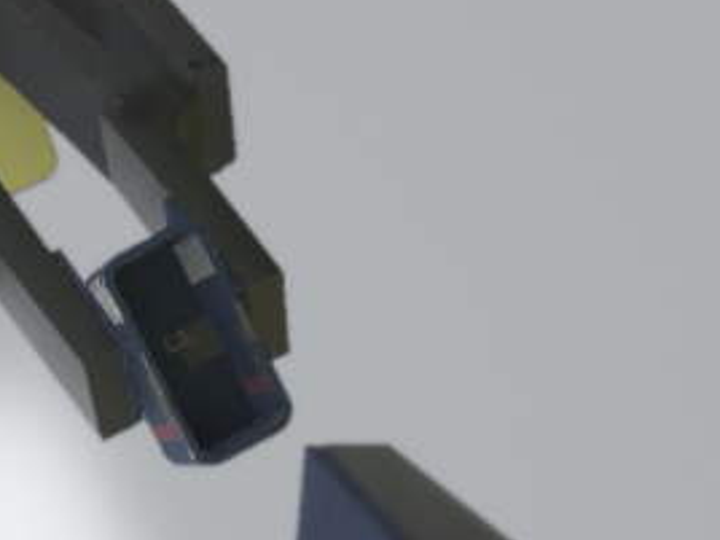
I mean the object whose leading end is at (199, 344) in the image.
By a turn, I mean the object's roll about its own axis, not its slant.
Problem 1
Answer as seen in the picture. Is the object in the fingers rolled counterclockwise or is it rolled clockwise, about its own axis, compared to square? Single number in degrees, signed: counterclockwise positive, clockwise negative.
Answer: 3

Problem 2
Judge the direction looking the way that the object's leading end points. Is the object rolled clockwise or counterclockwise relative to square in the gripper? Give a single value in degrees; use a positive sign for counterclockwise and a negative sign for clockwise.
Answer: -3

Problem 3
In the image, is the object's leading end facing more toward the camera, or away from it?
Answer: Toward
